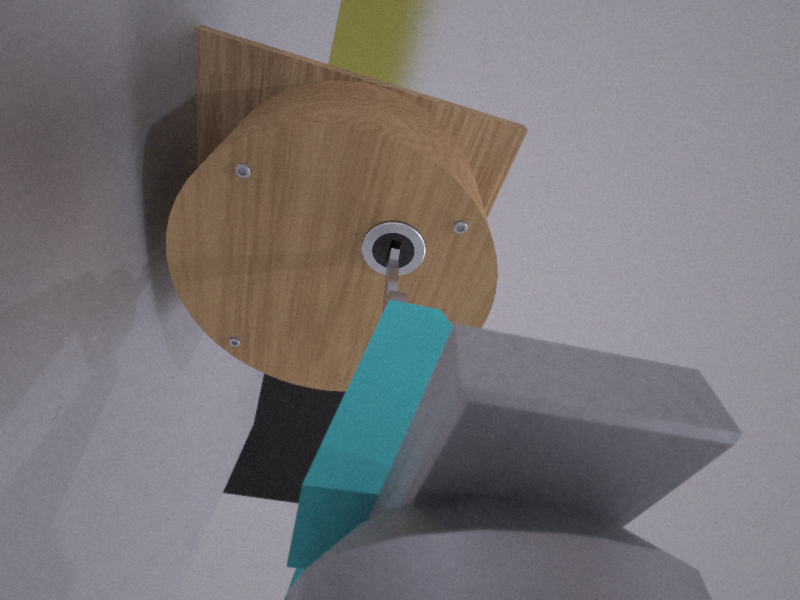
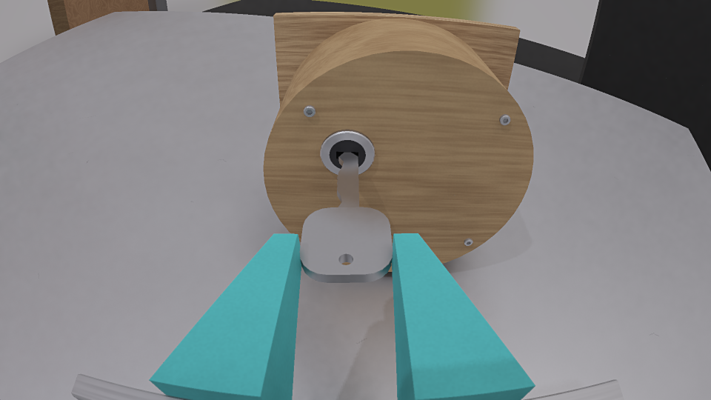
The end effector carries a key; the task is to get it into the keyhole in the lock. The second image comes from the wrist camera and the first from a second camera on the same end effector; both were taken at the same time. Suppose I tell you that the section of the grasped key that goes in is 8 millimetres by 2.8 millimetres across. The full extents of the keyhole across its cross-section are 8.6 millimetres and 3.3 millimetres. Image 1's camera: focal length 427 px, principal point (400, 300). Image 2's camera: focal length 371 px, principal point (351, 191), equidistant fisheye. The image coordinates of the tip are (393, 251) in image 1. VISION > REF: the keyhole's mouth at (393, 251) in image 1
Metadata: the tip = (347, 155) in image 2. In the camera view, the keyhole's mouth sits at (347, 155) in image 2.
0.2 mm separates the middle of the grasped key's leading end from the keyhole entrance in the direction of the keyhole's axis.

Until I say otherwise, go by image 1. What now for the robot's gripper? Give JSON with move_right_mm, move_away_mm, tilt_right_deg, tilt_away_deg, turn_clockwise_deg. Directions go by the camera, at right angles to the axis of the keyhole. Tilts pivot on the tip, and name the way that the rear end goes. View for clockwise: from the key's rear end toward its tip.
{"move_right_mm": -0.2, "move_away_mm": -0.1, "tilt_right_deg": 1, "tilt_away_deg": -1, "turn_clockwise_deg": 2}
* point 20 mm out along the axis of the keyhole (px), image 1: (391, 288)
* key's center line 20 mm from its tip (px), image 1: (390, 289)
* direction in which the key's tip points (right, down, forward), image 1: [0.03, -0.64, 0.76]
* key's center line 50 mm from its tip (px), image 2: (346, 257)
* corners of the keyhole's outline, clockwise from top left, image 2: (336, 151), (358, 152), (358, 159), (336, 158)
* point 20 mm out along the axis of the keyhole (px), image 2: (346, 188)
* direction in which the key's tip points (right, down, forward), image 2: [0.00, -0.65, 0.76]
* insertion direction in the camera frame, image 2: [0.01, -0.64, 0.77]
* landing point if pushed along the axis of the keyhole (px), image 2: (347, 154)
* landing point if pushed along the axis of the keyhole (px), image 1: (393, 251)
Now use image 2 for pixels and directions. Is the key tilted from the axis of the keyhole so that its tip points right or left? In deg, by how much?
left, 1°
